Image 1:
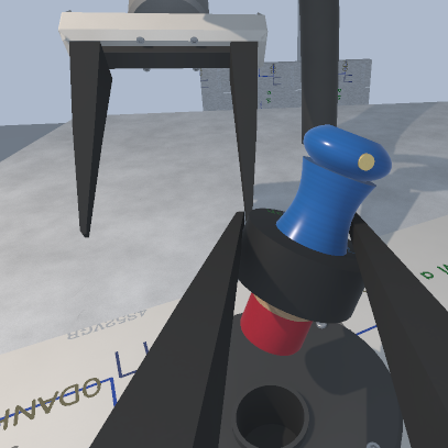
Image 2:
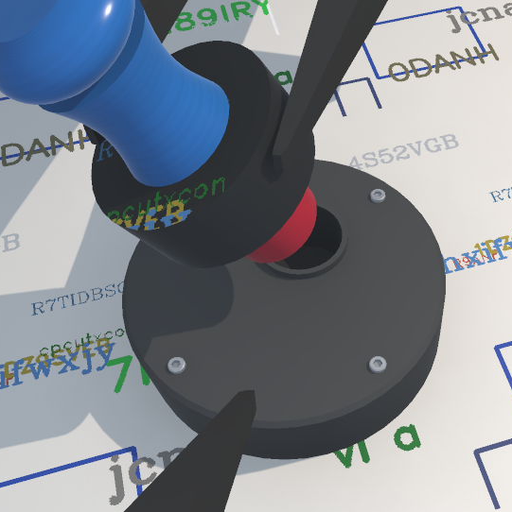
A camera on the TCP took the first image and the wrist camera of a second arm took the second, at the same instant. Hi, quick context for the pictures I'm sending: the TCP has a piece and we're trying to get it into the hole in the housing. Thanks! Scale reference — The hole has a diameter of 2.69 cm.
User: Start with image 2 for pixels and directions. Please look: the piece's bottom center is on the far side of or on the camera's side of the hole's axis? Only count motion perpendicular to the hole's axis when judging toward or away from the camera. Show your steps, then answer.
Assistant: Image 2: bottom at x=277, y=222, hole at x=301, y=235
Image 1: bottom at x=270, y=333, hole at x=270, y=414
Let g be the gap along the axis, d the offset away from image 2's camera, and s the offset to the right in image 2
s ≈ -6.3 mm
In image 2 it looks 4.7 mm out along the axis: 0.61 g + 0.79 d + 0.02 s = 4.7
In image 1 it looks 28.2 mm out along the axis: 0.6 g - 0.76 d - 0.28 s = 28.2
Solving: g = 26.2 mm, d = -14.1 mm
=> Camera's side
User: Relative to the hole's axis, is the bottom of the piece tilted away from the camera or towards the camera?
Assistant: Away
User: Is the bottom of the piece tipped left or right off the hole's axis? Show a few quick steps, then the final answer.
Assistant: Bottom at x=277, y=222
50 mm back along its center line: x=159, y=116
If it were straight, that would be at x=247, y=81
The difference has a component of 94.5 px left
At about 4.54 px/mm, that's 94.5 / 4.54 = 20.8 mm
Its tail end leans asin(20.8 / 50) = 25° that way, so its bottom points right
=> Right
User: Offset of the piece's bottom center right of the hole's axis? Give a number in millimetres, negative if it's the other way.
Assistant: -6.3
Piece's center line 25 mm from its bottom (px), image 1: x=292, y=280
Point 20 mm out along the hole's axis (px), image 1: x=269, y=377
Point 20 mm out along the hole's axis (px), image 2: x=294, y=195
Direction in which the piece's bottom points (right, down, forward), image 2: [0.40, 0.34, 0.85]
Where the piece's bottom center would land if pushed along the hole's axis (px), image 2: x=288, y=274
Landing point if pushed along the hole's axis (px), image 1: x=271, y=380
